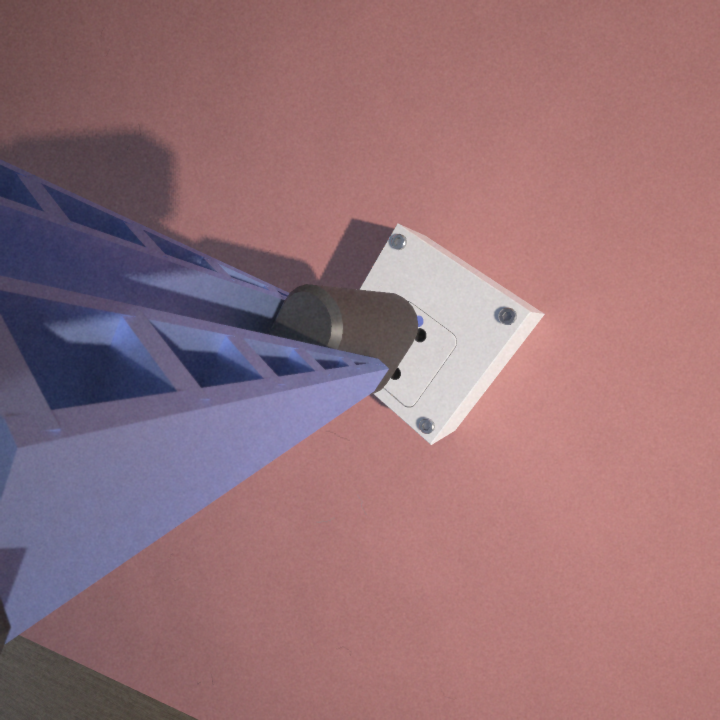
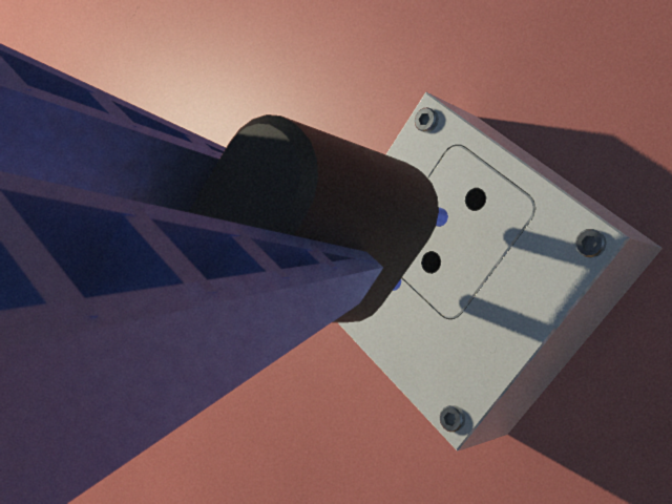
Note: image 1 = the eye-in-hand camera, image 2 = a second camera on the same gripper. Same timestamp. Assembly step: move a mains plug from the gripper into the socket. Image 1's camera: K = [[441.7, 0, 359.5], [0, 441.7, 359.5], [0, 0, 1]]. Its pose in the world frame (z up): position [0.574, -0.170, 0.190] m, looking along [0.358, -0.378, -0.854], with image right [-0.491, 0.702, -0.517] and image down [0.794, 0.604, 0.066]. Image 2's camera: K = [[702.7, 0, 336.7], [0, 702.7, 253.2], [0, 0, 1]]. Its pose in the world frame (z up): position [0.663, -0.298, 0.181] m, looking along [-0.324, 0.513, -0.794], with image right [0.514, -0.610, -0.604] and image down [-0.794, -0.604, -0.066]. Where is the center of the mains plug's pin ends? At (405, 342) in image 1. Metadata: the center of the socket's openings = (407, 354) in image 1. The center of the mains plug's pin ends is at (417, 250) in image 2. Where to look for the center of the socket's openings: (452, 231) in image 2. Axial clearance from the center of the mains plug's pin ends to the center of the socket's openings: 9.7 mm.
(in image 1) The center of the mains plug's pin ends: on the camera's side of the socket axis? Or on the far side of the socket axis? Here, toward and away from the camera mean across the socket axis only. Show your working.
Image 1: tip at (405, 342), socket at (407, 354)
Image 2: tip at (417, 250), socket at (452, 231)
Let g be the gap along the axis, d the offset away from image 1's camera, and s the offset downward in image 1
s ≈ -4.9 mm
In image 1 it looks 0.0 mm out along the axis: 0.43 g + 0.9 d + 0.03 s = 0.0
In image 2 it looks 7.3 mm out along the axis: 0.48 g - 0.85 d + 0.23 s = 7.3
Solving: g = 9.7 mm, d = -4.5 mm
Answer: camera's side

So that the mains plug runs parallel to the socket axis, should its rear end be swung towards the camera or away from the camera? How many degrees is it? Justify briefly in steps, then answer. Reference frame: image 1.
Tip at (405, 342)
30 mm back along its center line: (361, 346)
If it were straight, that would be at (365, 345)
The difference has a component of 3.7 px away from the camera
At about 2.7 px/mm, that's 3.7 / 2.7 = 1.4 mm
Its rear end leans asin(1.4 / 30) = 3° that way, so its tip points towards the camera
Answer: towards, 3 degrees

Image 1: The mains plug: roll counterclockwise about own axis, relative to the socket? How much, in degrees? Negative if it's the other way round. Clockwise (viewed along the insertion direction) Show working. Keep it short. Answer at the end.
Across its tip, its midline runs from (390, 366) to (421, 316)
Matched to the socket, that would run from (390, 366) to (421, 316)
So it's rolled about 0°
Answer: 0
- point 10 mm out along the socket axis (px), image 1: (395, 356)
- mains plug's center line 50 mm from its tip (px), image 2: (282, 227)
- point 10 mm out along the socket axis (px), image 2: (432, 227)
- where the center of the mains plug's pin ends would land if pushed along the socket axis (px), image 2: (437, 252)
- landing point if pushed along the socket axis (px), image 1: (416, 341)

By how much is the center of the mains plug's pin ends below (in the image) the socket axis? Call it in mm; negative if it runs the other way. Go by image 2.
5.8

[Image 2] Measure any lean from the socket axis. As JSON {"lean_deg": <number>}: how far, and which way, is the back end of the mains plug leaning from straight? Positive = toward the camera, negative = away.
{"lean_deg": 2}

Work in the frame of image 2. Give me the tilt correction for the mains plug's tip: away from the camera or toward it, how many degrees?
Toward the camera, 2°
